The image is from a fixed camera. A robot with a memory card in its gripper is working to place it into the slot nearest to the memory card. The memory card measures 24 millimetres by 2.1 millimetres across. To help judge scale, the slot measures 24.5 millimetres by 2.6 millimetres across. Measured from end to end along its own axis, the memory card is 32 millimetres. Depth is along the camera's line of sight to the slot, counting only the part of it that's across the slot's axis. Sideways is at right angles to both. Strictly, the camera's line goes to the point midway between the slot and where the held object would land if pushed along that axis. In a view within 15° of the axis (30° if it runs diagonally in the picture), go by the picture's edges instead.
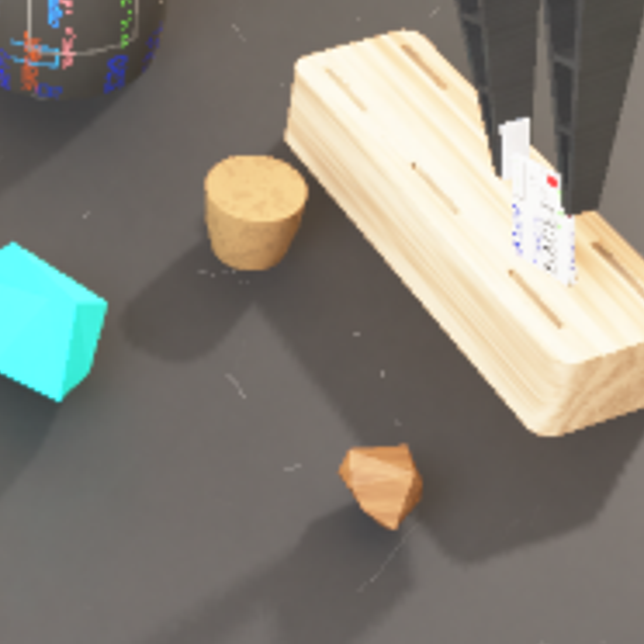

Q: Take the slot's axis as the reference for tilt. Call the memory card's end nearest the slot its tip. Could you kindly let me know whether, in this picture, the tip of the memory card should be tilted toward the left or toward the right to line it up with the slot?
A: The tip should be tilted toward the left.
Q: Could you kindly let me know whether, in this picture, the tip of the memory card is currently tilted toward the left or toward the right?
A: The tip is tilted toward the right.
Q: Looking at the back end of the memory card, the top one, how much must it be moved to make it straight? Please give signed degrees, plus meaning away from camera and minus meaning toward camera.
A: -13°
